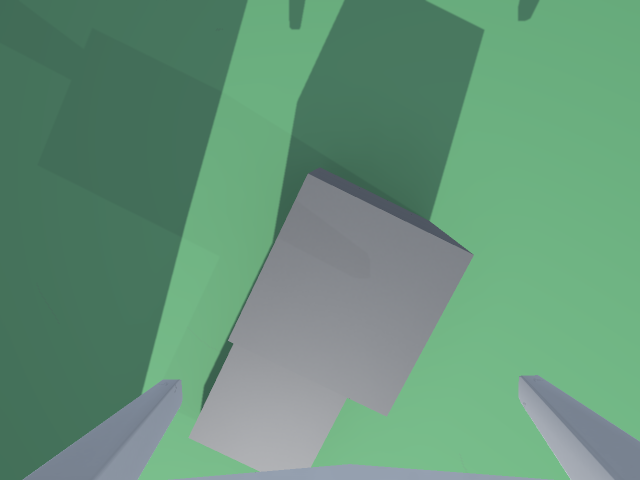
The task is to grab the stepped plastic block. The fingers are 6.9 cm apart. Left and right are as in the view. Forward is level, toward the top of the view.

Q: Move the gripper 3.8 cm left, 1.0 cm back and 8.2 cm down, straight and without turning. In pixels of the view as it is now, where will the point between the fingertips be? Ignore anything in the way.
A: (238, 319)

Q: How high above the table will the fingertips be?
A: 2.0 cm

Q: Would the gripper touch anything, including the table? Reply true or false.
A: true

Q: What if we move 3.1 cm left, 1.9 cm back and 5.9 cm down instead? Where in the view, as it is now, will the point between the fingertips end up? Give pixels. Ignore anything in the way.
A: (248, 367)
